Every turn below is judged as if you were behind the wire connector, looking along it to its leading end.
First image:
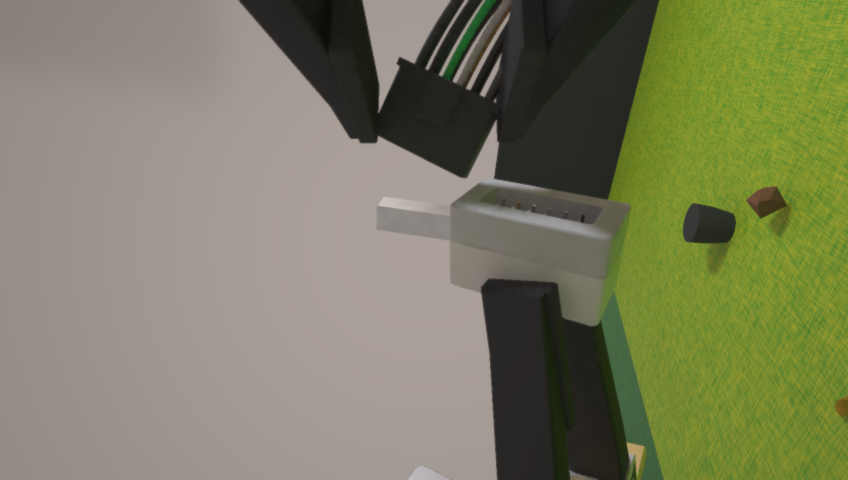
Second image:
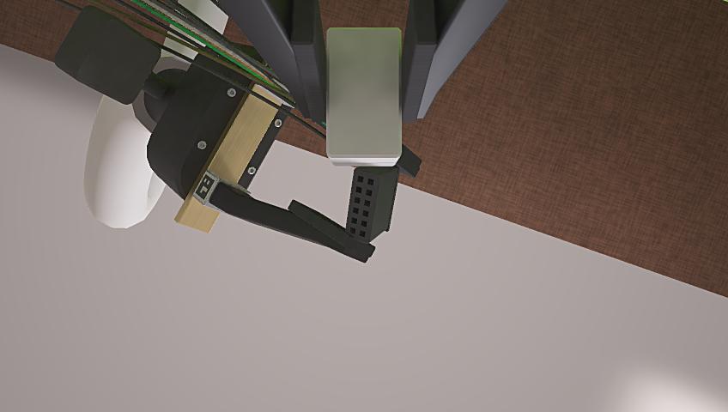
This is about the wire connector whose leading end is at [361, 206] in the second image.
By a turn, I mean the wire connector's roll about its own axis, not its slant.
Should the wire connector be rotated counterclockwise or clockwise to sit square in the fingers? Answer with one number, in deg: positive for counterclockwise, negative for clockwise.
12
